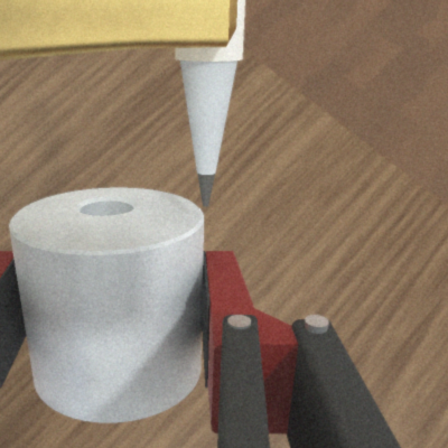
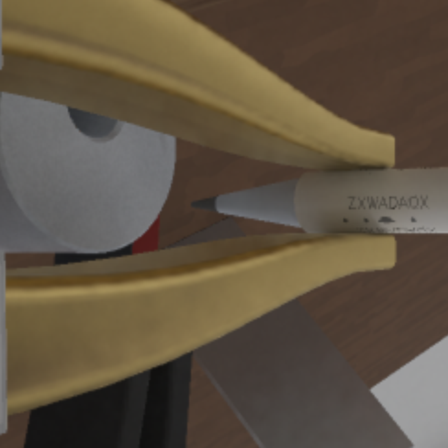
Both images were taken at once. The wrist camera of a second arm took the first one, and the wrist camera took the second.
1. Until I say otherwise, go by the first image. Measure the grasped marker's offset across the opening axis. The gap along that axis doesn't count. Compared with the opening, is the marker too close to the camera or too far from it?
Too close
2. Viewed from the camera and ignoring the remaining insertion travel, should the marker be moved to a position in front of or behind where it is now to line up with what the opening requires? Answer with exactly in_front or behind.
behind
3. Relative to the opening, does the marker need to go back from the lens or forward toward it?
Back from the lens, 19 mm.
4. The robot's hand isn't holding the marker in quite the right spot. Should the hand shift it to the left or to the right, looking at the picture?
It should shift it to the left.
